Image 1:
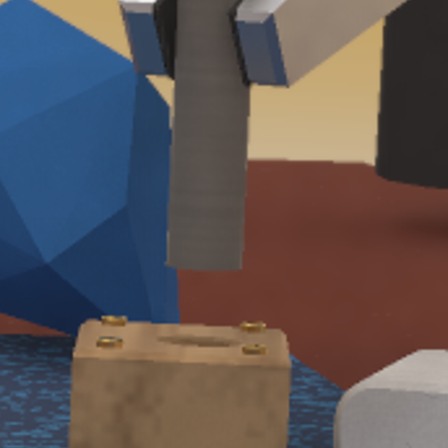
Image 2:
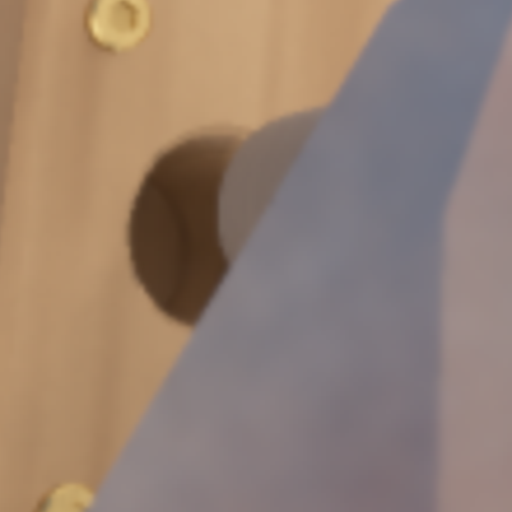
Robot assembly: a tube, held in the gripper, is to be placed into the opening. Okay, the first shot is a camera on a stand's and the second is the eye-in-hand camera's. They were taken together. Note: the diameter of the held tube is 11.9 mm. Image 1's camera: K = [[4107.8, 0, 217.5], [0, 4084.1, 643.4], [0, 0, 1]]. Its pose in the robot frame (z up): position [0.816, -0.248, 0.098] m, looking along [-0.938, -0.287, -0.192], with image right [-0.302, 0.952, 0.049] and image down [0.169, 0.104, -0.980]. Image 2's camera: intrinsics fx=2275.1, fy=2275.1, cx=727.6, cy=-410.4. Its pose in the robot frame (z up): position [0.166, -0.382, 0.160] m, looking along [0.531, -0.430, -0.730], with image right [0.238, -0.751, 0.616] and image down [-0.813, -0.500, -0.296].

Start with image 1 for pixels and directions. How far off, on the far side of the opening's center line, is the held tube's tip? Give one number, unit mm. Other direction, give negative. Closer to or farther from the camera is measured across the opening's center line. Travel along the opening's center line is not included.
0
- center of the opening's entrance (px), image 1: [199, 341]
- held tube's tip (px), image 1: [203, 266]
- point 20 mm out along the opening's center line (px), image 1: [205, 214]
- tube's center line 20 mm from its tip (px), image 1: [209, 139]
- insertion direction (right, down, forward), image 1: [-0.05, 0.98, 0.19]
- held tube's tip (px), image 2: [308, 212]
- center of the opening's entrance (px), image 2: [222, 230]
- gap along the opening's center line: 12 mm
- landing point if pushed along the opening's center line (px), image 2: [219, 230]
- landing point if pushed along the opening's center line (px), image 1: [200, 341]
